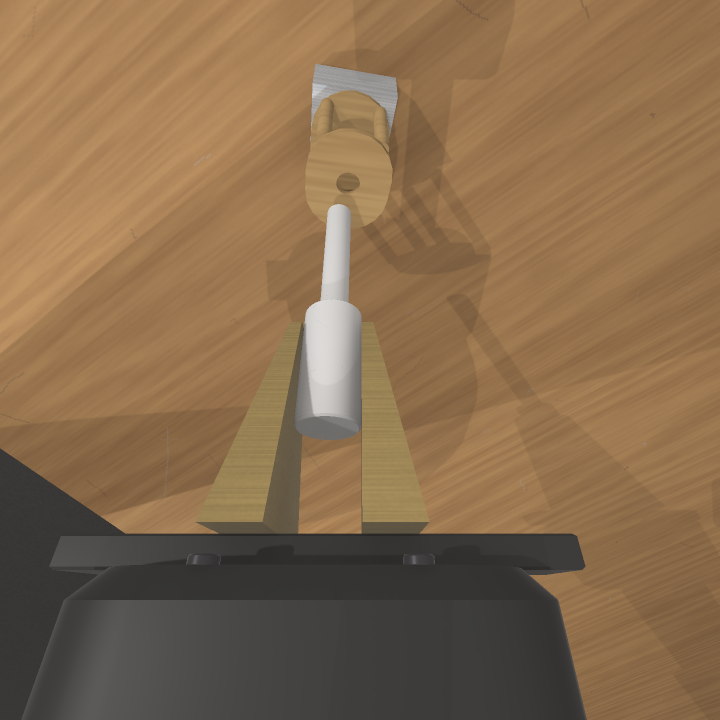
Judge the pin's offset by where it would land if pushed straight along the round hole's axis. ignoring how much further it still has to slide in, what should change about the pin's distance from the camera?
make it closer
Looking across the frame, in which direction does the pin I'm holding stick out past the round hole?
To the left.
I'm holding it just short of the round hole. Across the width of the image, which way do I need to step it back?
To the right.
